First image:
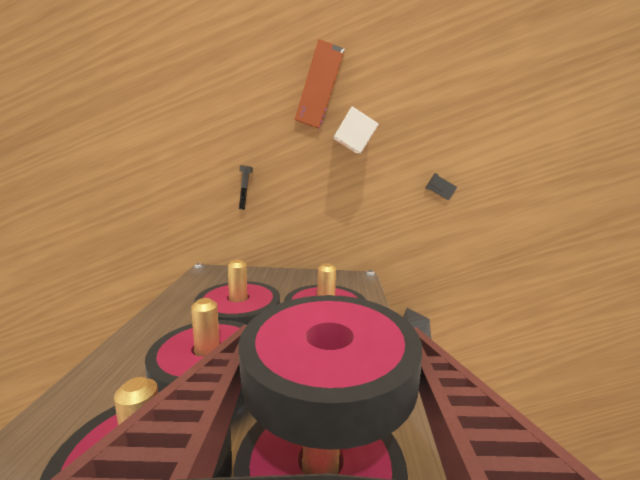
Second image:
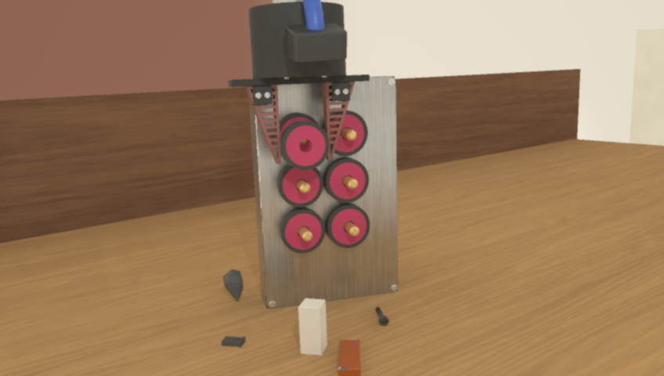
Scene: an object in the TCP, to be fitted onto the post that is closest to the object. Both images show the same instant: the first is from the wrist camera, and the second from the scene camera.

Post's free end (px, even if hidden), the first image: (323, 393)
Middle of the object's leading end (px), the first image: (329, 375)
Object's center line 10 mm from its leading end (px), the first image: (329, 342)
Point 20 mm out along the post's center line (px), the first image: (326, 321)
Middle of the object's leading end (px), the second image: (302, 144)
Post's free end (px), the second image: (303, 138)
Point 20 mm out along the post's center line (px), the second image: (308, 141)
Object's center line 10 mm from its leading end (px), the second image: (305, 145)
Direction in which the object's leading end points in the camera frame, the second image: [-0.29, -0.15, 0.95]
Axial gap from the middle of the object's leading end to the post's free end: 1.1 mm
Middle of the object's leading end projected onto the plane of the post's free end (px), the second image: (302, 144)
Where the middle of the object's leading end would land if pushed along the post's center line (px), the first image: (329, 379)

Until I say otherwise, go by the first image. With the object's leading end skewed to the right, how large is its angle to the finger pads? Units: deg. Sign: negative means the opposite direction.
0

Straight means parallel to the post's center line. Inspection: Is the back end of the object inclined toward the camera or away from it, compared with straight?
The back end is inclined 2° toward the camera.

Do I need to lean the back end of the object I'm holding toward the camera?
No.

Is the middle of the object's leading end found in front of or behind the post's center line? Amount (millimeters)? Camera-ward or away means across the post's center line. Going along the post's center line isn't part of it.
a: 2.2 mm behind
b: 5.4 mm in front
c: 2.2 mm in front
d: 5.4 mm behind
d

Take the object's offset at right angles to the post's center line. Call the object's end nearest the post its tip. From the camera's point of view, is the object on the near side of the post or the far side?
The far side.

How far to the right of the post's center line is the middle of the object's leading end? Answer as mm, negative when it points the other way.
1.3

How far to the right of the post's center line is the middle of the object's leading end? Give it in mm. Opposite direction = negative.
1.3
